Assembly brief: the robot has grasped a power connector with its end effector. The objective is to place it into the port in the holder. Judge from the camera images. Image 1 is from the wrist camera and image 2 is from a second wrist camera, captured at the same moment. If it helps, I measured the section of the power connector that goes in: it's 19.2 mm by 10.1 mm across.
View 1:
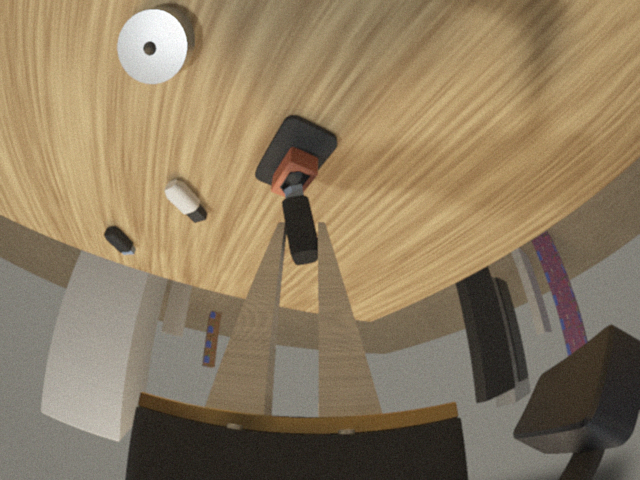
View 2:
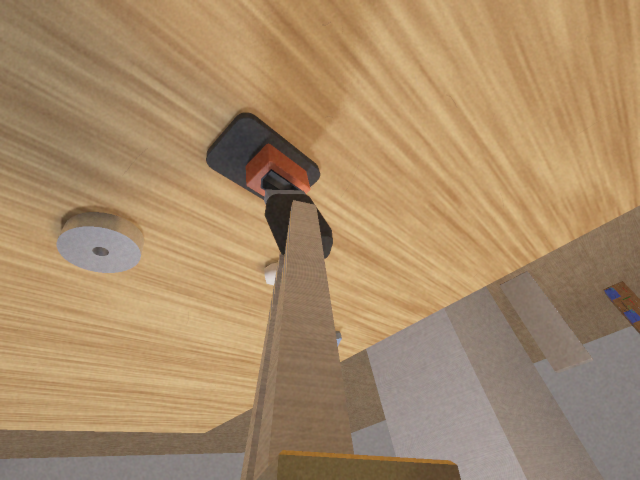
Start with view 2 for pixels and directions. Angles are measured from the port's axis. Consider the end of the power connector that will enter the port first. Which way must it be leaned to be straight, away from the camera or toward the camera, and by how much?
Toward the camera, 9°

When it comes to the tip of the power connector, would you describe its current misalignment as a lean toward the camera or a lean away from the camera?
Away

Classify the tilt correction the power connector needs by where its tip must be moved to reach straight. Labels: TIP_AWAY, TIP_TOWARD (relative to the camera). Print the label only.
TIP_TOWARD

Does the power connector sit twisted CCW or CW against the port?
It sits twisted 31° CCW.

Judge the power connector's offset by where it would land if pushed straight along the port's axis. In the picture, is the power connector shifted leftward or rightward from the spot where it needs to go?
It's shifted rightward.

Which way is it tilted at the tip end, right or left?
left
